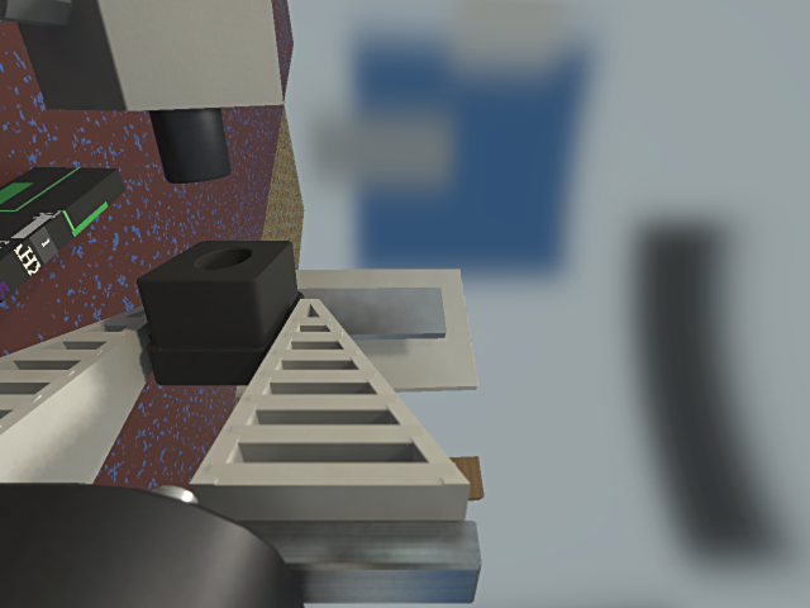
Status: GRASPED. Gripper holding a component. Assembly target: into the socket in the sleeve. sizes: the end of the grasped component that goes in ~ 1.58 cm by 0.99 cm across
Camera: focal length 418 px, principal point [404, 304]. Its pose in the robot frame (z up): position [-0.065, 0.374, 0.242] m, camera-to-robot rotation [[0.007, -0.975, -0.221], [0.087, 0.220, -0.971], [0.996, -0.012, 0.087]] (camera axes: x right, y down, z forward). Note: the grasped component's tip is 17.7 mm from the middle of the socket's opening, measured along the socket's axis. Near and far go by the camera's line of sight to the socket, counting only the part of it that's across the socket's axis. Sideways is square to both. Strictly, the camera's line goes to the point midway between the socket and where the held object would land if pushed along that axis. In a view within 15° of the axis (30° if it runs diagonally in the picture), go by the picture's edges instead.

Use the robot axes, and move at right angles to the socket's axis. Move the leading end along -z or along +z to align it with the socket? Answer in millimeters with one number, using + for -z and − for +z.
-2
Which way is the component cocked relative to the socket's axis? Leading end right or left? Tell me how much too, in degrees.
right, 1°
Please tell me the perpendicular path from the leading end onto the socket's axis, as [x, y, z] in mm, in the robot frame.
[-0.1, 0.9, 2.2]
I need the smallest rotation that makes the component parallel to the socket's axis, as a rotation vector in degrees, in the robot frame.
[0, 0, -3]
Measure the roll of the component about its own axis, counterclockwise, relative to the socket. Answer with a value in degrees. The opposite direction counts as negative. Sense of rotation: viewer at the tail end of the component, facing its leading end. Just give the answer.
-19
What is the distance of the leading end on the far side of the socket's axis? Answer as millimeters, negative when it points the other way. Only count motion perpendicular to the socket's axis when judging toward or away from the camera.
2
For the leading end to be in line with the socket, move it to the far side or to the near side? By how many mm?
near side, 2 mm
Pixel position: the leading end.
[201, 177]
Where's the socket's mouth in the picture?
[224, 257]
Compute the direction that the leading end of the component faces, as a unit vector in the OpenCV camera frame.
[0.00, 0.89, 0.45]
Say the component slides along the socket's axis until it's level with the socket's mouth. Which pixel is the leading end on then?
[216, 256]
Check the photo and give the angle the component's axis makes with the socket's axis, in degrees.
3°
